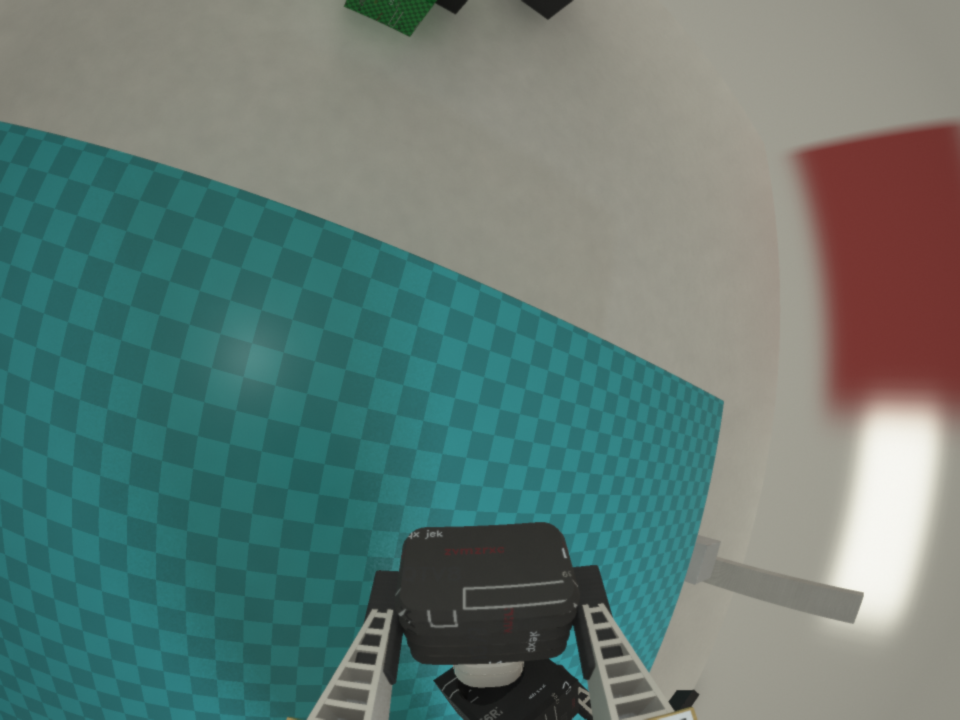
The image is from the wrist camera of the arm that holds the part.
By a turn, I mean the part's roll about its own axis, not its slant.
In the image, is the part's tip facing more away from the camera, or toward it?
away
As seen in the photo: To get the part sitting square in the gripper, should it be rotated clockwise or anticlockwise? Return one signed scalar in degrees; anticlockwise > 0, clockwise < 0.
-1.8
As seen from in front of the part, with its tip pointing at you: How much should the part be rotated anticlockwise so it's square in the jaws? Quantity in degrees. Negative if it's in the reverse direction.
1.8
